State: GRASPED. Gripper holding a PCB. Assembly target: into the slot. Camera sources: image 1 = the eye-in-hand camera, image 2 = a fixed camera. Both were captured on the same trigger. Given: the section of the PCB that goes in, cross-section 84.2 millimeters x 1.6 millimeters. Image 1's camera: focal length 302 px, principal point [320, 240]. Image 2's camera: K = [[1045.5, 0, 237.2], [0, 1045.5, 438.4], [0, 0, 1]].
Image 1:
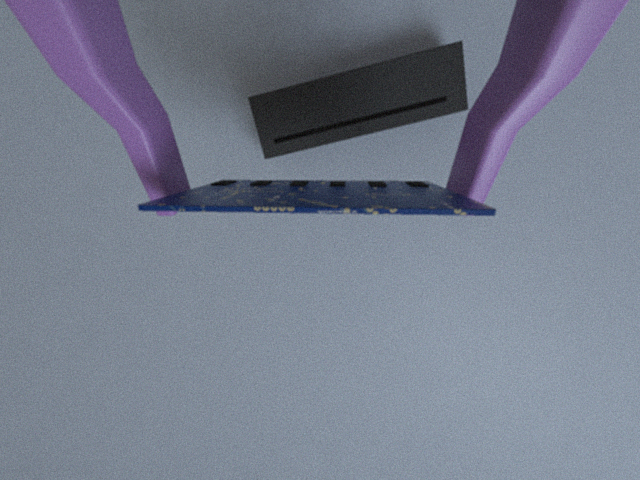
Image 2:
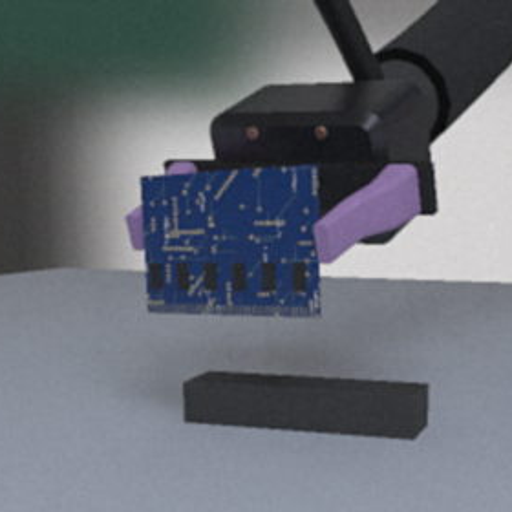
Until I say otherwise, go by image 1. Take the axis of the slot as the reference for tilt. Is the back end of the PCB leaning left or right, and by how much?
Left, 2°
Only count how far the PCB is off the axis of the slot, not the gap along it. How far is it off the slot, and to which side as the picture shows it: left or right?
16.1 mm to the left
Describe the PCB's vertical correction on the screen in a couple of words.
Move it up
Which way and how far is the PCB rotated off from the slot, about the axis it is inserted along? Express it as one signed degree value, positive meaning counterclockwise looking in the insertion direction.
-13°
